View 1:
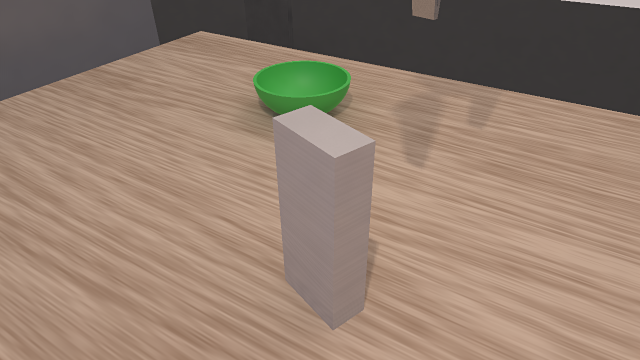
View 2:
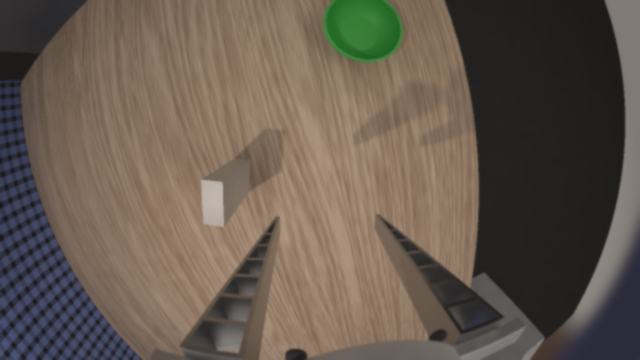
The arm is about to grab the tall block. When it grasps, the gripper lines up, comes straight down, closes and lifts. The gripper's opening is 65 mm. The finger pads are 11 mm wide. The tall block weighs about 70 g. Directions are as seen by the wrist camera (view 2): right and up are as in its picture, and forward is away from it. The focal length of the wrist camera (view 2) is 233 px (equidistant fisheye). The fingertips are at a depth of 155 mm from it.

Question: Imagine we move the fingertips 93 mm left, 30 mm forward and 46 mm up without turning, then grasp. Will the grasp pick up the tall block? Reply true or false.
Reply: false
